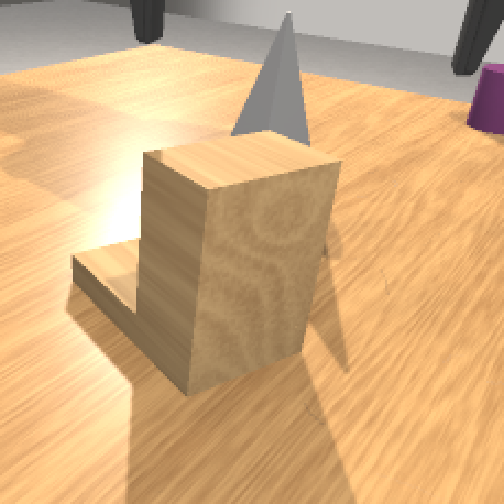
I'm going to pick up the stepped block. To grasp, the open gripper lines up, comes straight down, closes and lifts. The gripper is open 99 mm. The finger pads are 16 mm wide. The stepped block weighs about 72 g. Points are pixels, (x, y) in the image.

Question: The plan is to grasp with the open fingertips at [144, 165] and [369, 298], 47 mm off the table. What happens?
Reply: It's held firmly, and lifts cleanly.
